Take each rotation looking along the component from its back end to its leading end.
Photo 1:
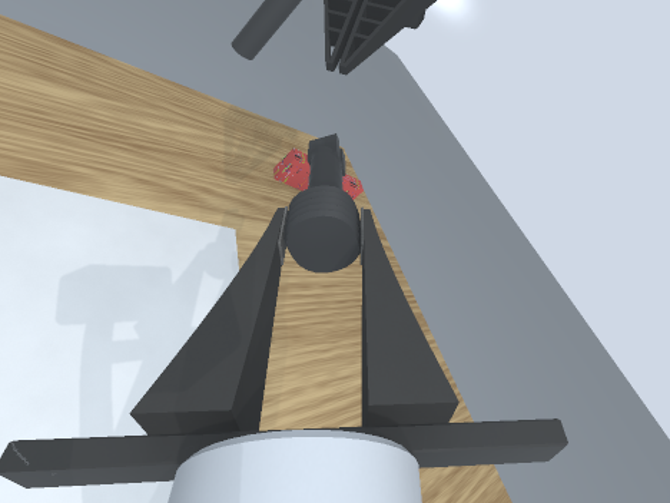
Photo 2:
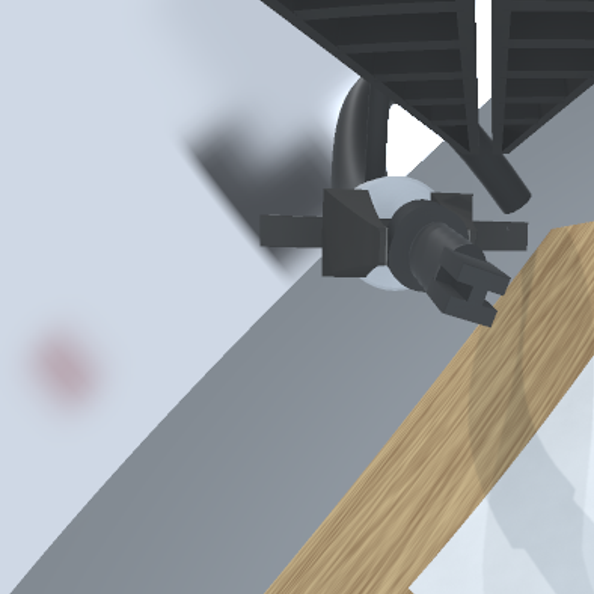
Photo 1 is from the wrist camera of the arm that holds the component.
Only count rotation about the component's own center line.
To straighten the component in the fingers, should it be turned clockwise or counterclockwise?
clockwise

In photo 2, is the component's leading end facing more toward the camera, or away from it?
toward

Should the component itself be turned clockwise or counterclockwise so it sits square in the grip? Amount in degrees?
clockwise, 19°
